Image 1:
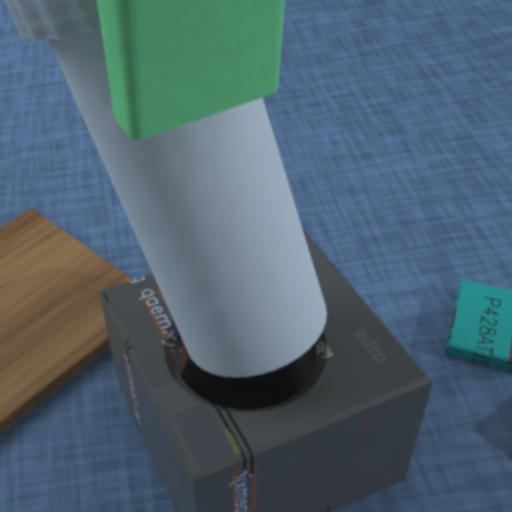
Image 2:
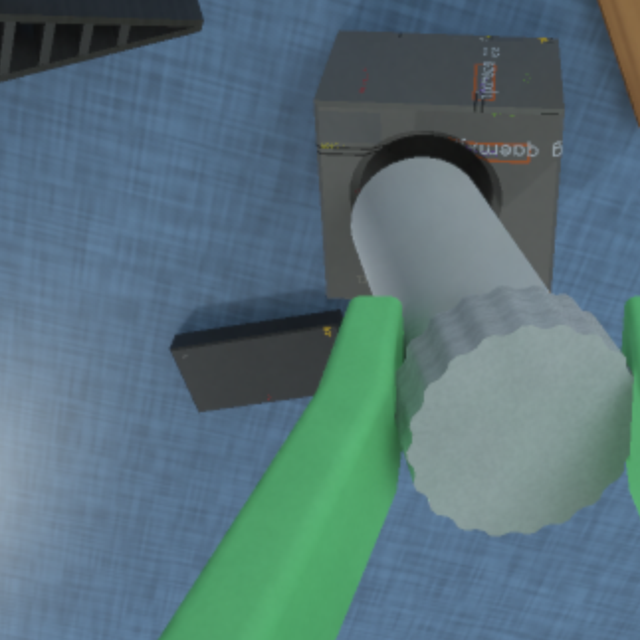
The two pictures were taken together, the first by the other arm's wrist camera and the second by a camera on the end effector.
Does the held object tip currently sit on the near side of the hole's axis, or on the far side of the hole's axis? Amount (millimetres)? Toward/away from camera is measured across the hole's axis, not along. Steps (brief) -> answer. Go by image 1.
Image 1: tip at x=255, y=328, hole at x=244, y=344
Image 2: tip at x=417, y=219, hole at x=426, y=198
Let g be the gap along the axis, d the offset away from image 1's camera, and s the offset to the right in image 1
s ≈ 2.3 mm
In image 1 it looks 3.2 mm out along the axis: 0.62 g + 0.78 d - 0.01 s = 3.2
In image 2 it looks -1.3 mm across the axis (right is positive): 0.94 d - 0.35 s = -1.3
Solving: g = 5.9 mm, d = -0.5 mm
=> Near side, 0.5 mm
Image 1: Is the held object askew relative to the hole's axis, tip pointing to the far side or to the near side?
Near side
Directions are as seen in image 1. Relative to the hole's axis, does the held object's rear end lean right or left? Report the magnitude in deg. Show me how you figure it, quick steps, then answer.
Tip at x=255, y=328
30 mm back along its center line: x=210, y=207
If it were straight, that would be at x=256, y=217
The difference has a component of 46.3 px left
At about 5.67 px/mm, that's 46.3 / 5.67 = 8.2 mm
Its rear end leans asin(8.2 / 30) = 16° that way, so its tip points right
=> Left, 16°
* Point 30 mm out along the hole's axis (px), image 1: x=242, y=240
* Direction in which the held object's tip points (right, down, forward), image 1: [0.36, 0.78, 0.52]
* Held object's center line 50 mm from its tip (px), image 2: x=472, y=325
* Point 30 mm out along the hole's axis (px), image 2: x=415, y=277
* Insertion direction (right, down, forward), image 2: [0.00, -0.54, 0.84]
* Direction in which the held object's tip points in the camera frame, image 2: [-0.27, -0.38, 0.89]
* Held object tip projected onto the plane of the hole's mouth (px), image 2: x=419, y=205
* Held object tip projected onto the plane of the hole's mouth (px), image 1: x=255, y=346
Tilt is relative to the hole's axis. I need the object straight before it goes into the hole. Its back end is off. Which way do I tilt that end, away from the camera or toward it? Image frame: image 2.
Away from the camera.
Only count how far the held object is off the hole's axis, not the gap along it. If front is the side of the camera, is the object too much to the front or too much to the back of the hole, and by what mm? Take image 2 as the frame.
Too much to the back, 2.0 mm.
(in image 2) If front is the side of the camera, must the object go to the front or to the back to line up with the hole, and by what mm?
To the front, 2.0 mm.
